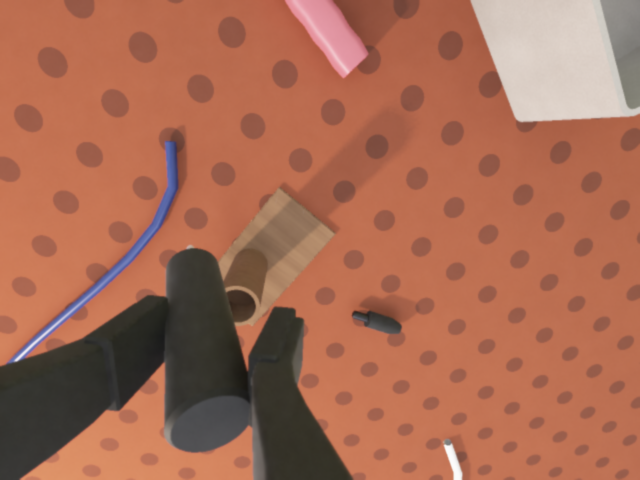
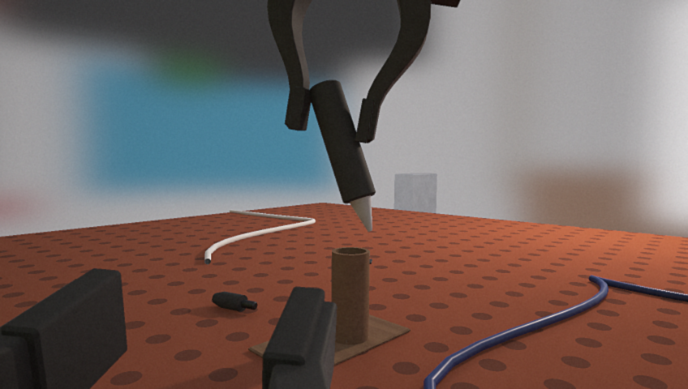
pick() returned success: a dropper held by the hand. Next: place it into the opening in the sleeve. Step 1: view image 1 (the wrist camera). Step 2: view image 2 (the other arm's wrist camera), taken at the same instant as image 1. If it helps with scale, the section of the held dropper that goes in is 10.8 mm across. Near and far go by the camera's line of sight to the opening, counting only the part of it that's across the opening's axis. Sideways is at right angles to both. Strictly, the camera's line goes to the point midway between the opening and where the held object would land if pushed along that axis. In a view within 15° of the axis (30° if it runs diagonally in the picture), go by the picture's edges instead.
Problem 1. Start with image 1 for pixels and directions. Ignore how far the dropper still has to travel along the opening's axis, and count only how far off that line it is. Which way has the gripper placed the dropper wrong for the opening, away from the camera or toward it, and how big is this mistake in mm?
Toward the camera, 26 mm.

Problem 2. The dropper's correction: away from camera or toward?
Away from the camera.

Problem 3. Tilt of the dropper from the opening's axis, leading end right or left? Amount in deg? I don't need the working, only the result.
20° left
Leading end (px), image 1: (190, 247)
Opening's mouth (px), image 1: (236, 306)
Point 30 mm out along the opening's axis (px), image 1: (223, 347)
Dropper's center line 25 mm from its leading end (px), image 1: (195, 283)
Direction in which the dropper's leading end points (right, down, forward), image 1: [-0.40, -0.42, 0.81]
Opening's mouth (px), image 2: (350, 250)
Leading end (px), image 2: (370, 231)
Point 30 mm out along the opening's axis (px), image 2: (351, 197)
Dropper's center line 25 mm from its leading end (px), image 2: (354, 181)
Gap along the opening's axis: 17 mm
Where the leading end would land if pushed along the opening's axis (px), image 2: (369, 267)
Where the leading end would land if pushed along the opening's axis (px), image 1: (202, 233)

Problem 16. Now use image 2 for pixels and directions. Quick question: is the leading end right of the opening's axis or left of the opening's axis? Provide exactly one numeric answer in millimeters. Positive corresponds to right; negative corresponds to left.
10

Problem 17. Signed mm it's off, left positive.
-10 mm

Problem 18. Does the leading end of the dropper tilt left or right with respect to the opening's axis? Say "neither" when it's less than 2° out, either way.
Right

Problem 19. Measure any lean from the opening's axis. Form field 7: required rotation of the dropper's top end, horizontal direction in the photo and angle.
Right, 18°
